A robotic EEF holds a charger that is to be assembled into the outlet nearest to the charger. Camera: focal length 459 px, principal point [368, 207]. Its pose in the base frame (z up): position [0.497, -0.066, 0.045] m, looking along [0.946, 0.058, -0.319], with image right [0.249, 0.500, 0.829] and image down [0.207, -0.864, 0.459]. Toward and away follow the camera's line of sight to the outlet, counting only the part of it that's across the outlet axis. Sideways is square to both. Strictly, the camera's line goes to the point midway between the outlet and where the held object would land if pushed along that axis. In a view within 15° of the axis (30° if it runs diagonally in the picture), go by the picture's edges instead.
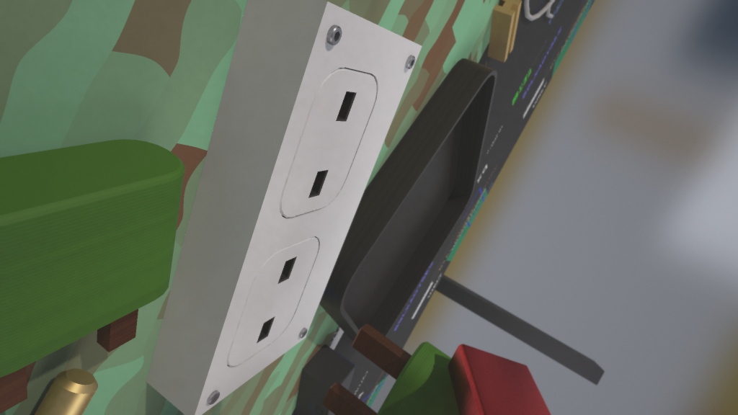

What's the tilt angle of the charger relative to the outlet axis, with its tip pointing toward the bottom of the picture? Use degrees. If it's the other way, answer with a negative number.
-3
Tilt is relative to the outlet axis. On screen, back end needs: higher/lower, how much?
Higher, 3°
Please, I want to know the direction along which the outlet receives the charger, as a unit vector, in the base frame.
[0.00, 0.00, -1.00]
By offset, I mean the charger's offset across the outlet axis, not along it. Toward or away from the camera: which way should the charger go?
Toward the camera
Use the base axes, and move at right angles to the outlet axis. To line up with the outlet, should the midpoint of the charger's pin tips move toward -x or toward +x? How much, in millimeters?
2.2 mm -x
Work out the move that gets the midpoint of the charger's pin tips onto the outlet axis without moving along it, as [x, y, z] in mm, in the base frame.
[-2.2, 4.5, 0.0]
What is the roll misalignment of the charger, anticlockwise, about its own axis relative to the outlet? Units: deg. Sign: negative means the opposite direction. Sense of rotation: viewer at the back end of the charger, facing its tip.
-1
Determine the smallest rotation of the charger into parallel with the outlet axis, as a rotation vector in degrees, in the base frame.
[-3, 0, 0]
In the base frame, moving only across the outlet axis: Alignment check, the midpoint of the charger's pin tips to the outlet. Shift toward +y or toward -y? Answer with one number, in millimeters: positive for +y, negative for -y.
4.5
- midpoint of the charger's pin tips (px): [343, 363]
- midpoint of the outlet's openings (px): [276, 300]
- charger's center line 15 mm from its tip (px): [386, 397]
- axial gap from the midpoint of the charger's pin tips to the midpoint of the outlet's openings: 26.6 mm
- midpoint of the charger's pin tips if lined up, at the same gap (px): [349, 350]
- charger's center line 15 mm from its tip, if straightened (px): [387, 395]
